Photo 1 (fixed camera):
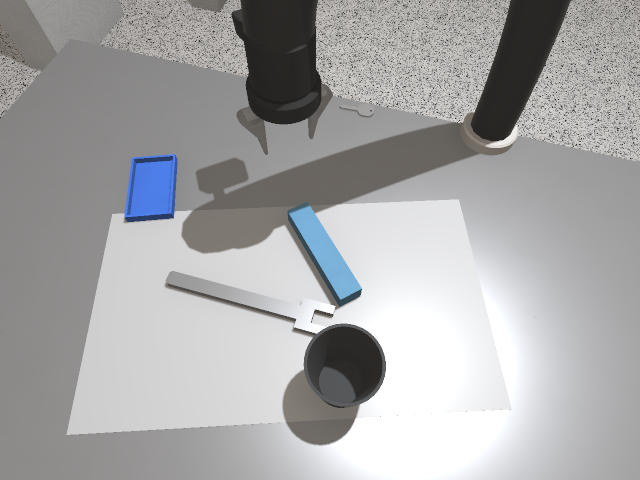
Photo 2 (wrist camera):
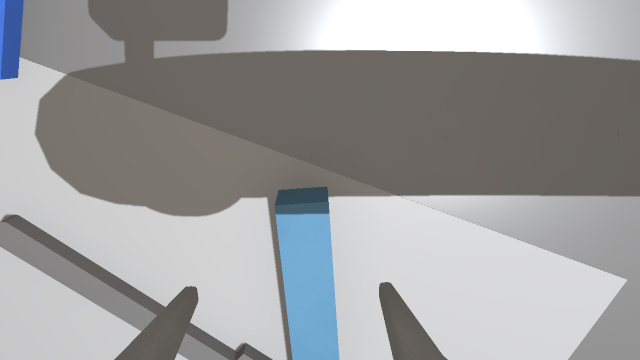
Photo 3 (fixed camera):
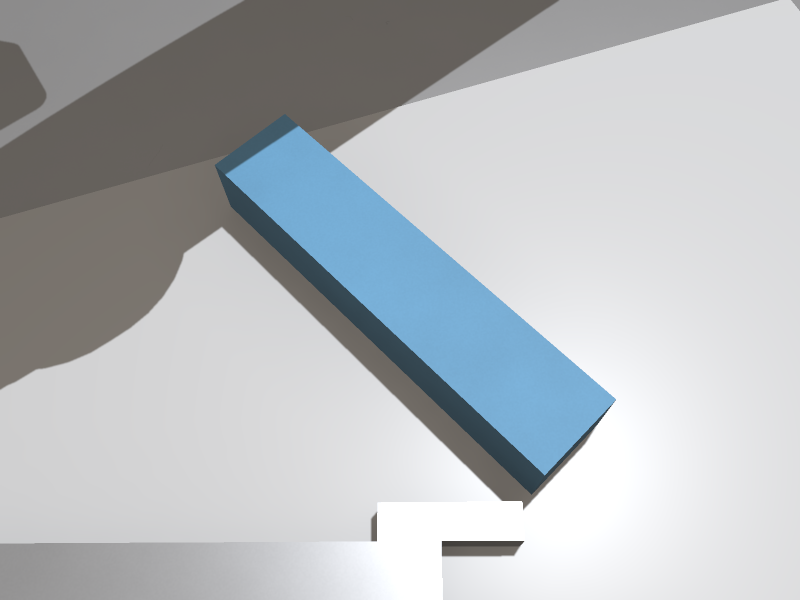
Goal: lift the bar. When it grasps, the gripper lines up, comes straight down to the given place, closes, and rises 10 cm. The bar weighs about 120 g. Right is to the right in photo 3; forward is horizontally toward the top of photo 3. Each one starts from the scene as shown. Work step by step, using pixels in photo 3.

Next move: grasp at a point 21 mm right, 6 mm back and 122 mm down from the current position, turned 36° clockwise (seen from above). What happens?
Open fingertips: [206, 144] and [357, 133]
Their height above the table: 18 mm
Way in: clear.
The fingers overlap it by 9 mm from their tips.
They meet a corner or a slope.
That's too steep for friction to hold.
Answer: It slips out as the fingers close.

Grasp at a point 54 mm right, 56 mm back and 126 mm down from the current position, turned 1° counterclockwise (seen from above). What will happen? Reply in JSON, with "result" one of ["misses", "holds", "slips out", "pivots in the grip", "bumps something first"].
Open fingertips: [305, 308] and [426, 213]
Their height above the table: 13 mm
Way in: clear.
The fingers overlap it by 13 mm from their tips.
Width at the pads: 32 mm
Once gripped, the pads press on it head-on.
Weight: about 120 g
Center of mass: [399, 290], 17 mm horizontally from the middle of where it's gripped
The pads can hold that.
Answer: {"result": "holds"}
